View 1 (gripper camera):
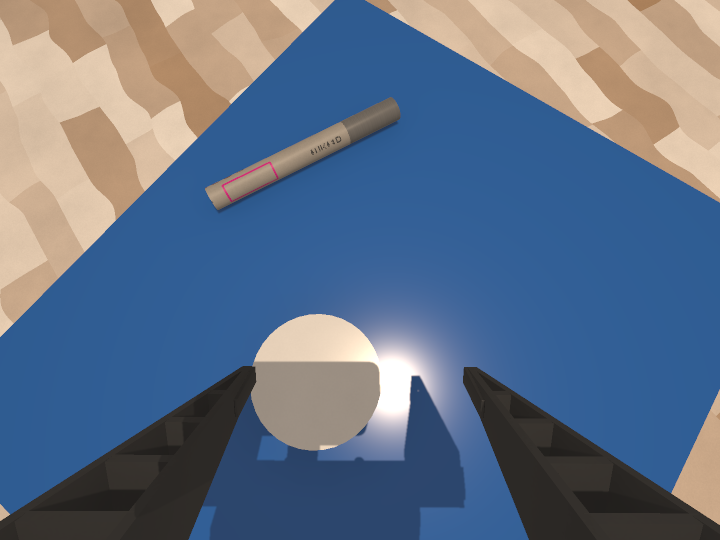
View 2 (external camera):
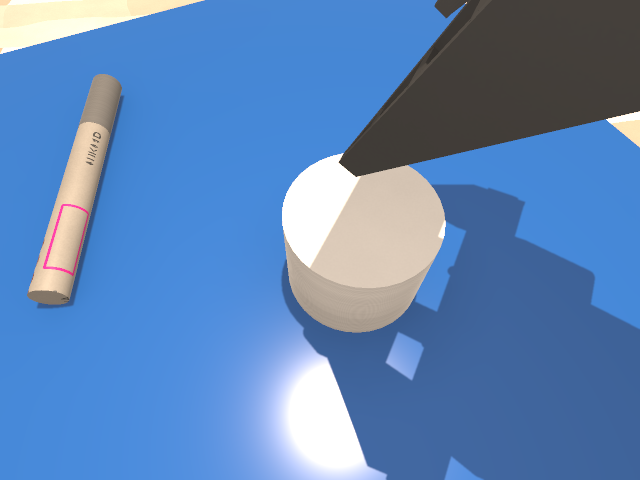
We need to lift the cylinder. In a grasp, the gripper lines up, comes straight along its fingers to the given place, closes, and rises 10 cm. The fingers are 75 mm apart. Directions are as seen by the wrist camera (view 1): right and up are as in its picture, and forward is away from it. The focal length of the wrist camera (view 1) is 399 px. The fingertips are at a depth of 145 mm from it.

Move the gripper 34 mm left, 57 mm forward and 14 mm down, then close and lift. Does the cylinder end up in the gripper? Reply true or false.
false
